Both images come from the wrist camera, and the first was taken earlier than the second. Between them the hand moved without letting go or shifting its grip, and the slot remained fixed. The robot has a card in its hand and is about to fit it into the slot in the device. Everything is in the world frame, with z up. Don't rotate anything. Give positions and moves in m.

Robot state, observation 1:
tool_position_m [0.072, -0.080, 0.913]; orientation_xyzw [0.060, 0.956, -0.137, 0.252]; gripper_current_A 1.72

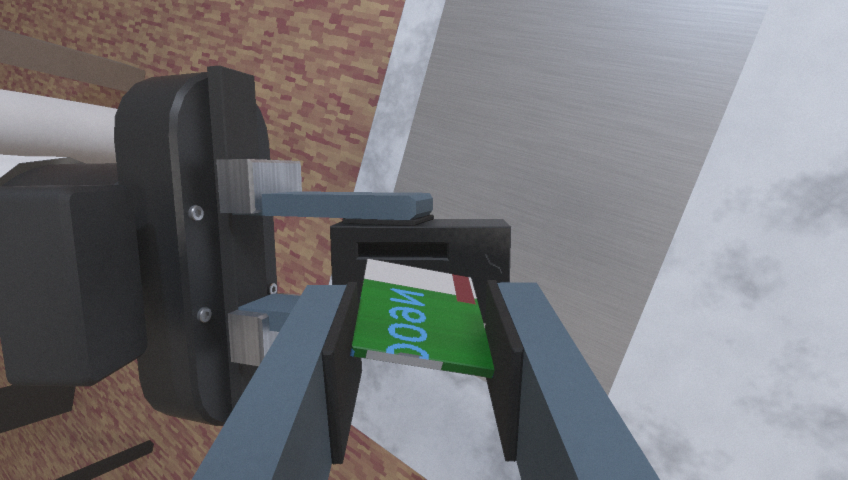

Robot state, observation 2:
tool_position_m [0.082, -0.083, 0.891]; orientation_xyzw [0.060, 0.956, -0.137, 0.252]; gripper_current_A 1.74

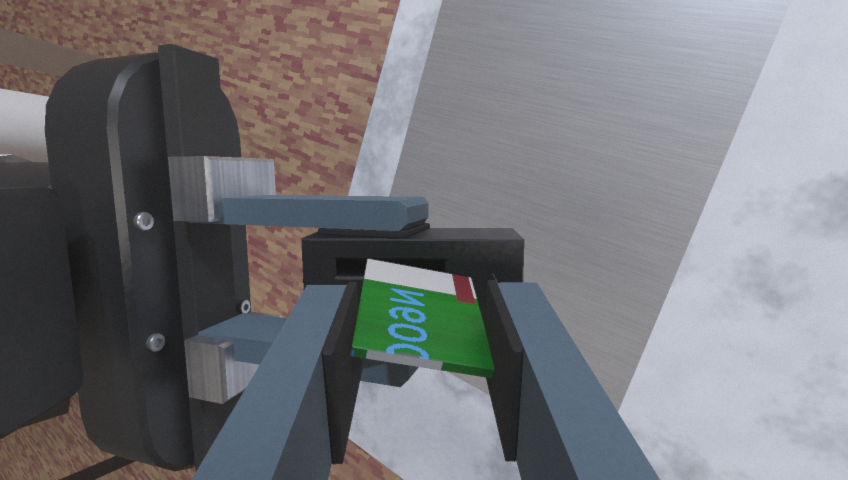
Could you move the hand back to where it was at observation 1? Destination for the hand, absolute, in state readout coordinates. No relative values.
[0.072, -0.080, 0.913]
